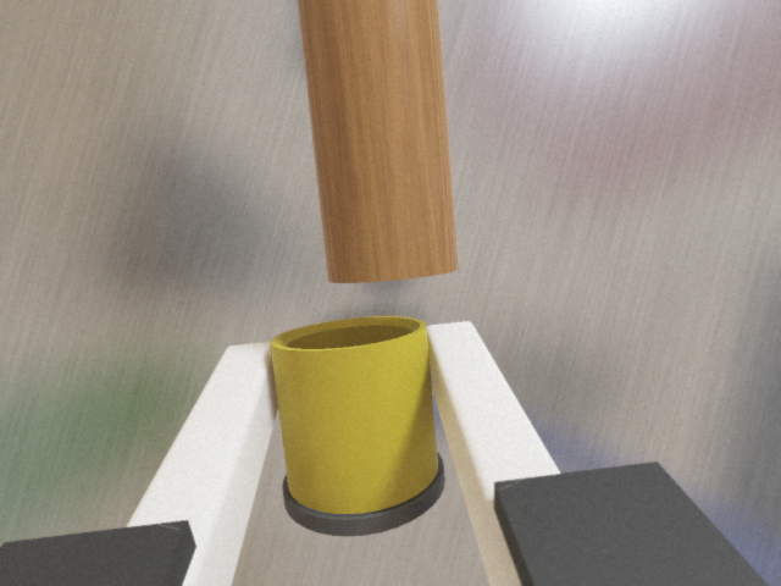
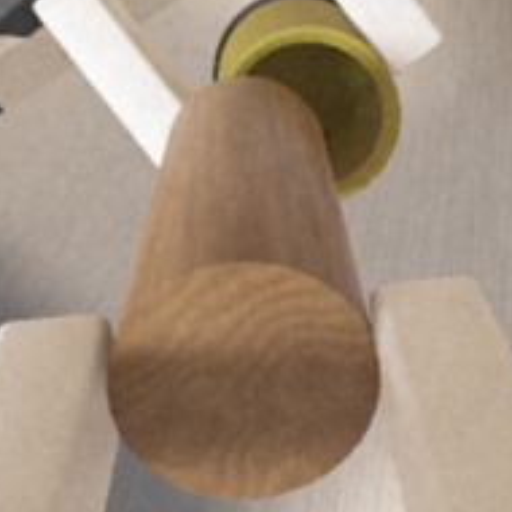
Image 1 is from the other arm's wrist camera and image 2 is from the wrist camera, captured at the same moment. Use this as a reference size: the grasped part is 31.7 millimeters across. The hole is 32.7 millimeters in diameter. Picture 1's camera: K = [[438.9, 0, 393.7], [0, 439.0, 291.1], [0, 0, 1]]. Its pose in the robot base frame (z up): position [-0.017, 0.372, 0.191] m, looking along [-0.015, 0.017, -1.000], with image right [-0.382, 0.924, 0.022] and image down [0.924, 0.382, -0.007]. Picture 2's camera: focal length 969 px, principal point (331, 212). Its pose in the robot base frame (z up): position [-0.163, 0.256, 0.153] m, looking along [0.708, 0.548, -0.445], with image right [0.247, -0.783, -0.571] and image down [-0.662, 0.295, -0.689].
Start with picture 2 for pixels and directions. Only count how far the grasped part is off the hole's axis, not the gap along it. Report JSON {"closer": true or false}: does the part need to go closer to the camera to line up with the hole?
{"closer": true}
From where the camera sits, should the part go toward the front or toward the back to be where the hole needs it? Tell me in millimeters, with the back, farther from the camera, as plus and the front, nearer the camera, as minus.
-1.8 mm
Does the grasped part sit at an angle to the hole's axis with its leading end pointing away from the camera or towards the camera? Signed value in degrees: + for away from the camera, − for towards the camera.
0
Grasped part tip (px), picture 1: (393, 274)
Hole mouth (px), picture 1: (349, 330)
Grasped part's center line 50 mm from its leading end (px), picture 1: (373, 59)
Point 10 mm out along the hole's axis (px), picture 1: (345, 292)
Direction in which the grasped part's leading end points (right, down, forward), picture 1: [0.09, 0.99, 0.11]
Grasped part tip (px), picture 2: (245, 154)
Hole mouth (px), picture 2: (308, 119)
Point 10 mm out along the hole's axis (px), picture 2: (311, 133)
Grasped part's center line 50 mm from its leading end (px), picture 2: (245, 255)
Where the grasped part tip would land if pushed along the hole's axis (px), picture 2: (245, 134)
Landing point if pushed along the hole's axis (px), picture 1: (398, 330)
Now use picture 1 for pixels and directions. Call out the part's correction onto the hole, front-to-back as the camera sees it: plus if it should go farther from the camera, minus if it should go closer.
+5.9 mm
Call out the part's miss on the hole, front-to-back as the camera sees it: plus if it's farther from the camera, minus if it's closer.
-5.9 mm
